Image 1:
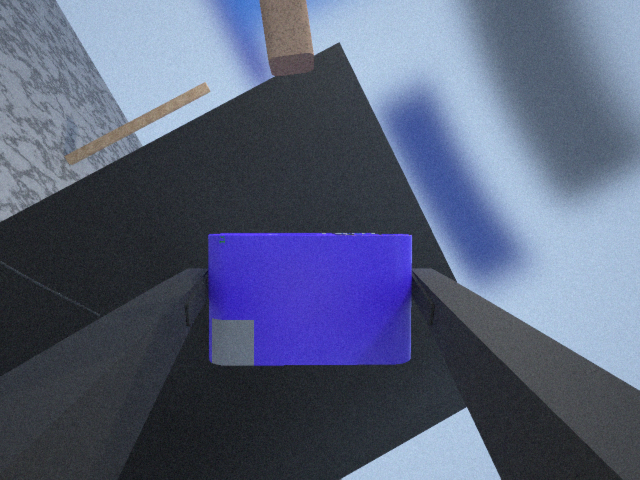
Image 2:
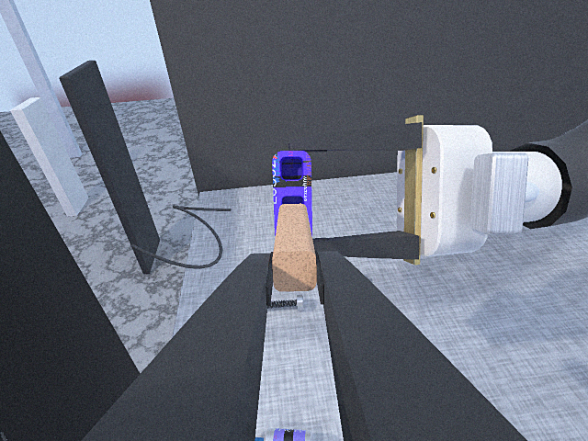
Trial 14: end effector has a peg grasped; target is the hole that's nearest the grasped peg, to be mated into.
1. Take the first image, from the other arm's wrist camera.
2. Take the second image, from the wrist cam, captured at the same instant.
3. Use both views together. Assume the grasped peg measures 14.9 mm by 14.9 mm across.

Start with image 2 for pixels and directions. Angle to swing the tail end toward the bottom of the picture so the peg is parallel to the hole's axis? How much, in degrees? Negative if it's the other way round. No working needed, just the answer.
-8

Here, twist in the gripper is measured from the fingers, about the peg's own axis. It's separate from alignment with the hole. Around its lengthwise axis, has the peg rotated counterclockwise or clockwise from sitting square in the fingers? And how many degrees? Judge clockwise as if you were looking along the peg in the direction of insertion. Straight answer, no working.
0°

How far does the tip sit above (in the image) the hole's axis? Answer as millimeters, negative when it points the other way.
0.0

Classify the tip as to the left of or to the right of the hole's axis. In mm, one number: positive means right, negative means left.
-0.1

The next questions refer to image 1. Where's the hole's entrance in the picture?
(292, 234)

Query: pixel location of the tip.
(292, 65)

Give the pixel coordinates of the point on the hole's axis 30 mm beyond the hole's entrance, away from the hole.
(292, 145)

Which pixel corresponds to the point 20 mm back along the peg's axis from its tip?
(283, 4)

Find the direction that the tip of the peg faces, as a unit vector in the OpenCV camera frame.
[0.14, 0.99, 0.04]

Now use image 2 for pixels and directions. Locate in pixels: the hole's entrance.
(292, 207)

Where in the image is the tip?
(293, 217)

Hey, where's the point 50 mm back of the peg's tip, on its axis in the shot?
(294, 251)

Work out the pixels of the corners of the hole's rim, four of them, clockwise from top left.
(281, 196), (303, 195), (304, 218), (281, 219)

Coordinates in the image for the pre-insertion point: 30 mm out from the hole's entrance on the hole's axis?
(293, 212)

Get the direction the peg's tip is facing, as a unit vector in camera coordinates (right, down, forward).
[-0.01, -0.28, 0.96]

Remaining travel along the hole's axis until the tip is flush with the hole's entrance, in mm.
56.6 mm

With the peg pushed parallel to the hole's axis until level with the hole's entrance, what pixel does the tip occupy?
(292, 207)

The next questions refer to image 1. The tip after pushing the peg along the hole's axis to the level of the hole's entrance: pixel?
(292, 234)

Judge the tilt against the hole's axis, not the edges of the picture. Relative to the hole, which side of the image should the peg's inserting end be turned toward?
Left
